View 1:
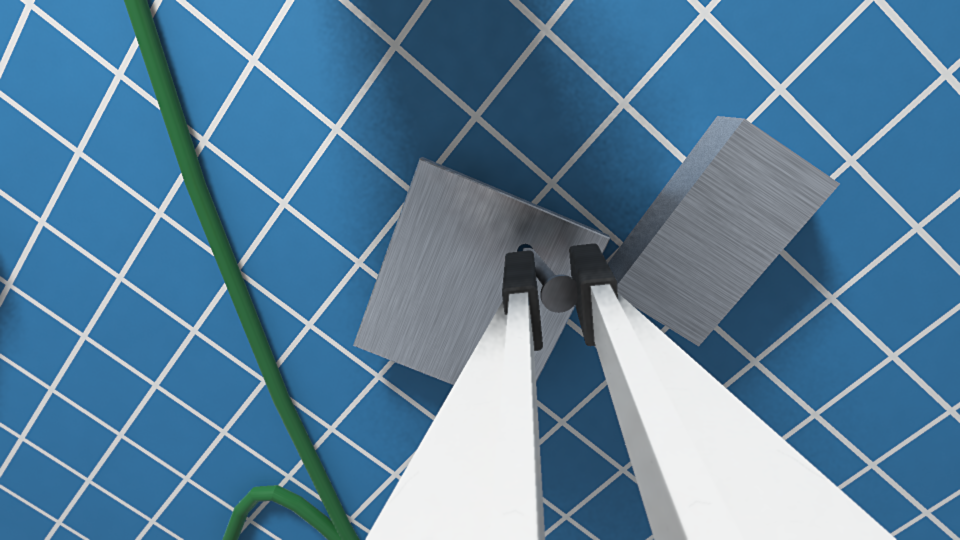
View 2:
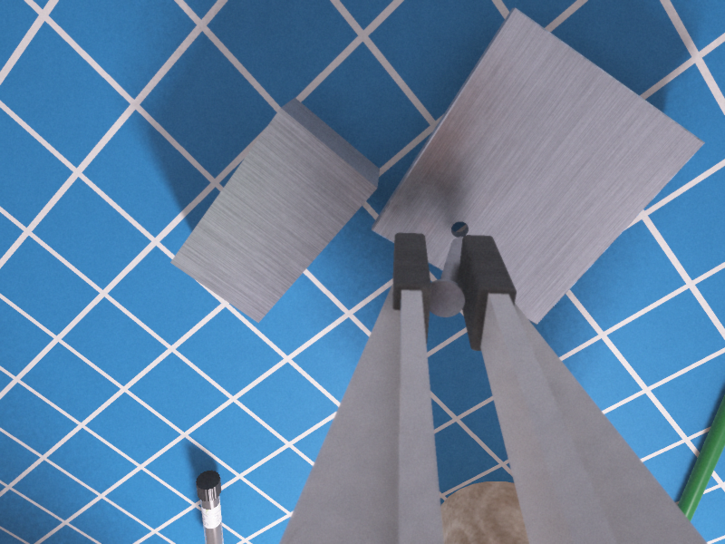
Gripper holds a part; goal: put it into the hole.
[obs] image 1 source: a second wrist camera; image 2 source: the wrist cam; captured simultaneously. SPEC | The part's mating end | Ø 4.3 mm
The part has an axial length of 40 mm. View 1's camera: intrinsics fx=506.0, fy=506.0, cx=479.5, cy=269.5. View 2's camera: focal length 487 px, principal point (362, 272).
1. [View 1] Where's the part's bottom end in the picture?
(524, 249)
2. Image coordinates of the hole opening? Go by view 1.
(525, 251)
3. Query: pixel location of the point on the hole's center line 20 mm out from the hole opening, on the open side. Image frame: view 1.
(525, 272)
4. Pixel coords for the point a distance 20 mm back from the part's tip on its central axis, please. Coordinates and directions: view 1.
(540, 268)
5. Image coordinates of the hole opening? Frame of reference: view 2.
(459, 229)
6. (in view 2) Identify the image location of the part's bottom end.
(460, 237)
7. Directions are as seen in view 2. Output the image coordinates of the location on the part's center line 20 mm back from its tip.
(453, 264)
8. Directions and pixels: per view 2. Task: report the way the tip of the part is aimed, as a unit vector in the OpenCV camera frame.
[0.27, -0.42, 0.87]
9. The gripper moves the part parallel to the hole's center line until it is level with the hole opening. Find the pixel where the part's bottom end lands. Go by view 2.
(459, 234)
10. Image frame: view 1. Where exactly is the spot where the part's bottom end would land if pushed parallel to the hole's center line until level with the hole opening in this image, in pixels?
(524, 247)
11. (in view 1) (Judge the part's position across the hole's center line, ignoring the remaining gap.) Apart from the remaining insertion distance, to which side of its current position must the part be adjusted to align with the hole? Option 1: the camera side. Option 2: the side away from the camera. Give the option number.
2
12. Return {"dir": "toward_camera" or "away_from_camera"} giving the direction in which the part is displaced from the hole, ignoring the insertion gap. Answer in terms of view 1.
{"dir": "toward_camera"}
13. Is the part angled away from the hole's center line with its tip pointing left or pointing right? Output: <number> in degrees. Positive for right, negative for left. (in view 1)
-12.0
